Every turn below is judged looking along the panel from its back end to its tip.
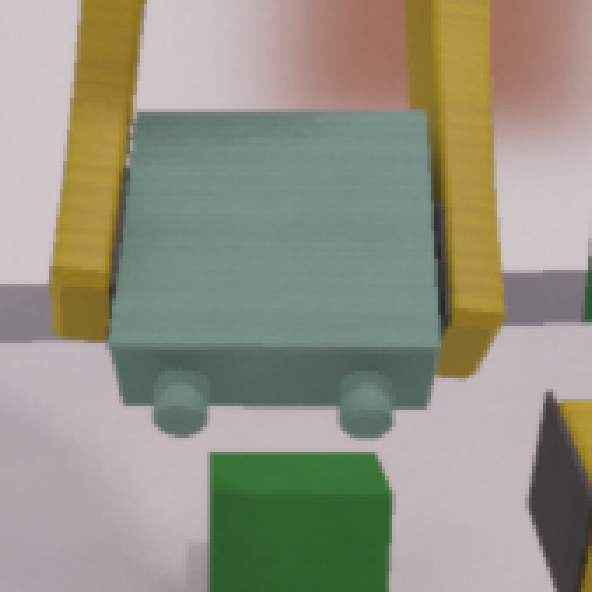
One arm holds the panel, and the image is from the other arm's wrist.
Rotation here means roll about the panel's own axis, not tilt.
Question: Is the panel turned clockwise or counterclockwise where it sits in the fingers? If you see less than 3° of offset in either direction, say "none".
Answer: clockwise
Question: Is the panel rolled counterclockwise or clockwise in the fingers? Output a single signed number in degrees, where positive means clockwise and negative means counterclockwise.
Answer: 9
